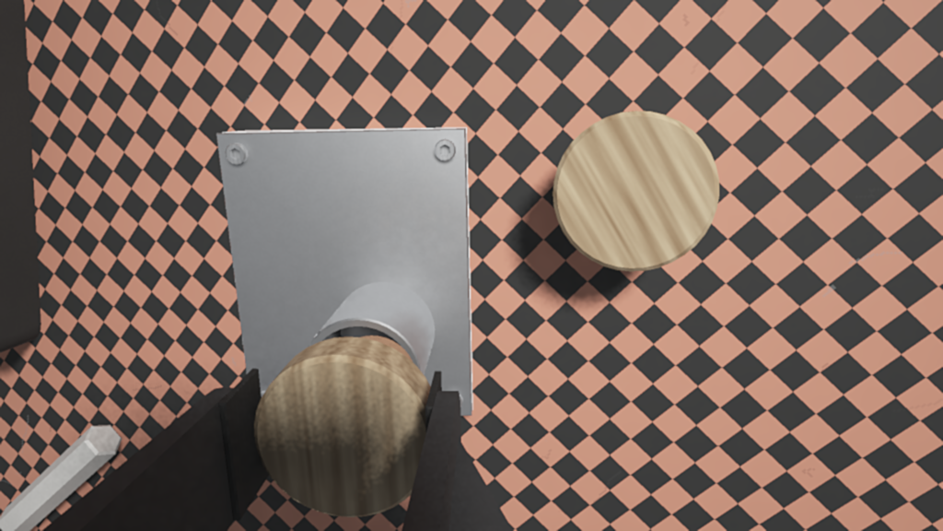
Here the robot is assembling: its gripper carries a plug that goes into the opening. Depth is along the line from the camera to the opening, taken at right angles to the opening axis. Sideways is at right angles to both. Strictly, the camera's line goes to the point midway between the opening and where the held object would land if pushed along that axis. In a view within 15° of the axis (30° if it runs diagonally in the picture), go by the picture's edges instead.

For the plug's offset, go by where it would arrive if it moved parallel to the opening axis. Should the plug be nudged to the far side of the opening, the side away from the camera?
Yes
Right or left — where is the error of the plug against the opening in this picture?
Right
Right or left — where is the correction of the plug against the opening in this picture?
Left
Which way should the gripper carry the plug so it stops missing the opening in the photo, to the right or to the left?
It should carry it to the left.
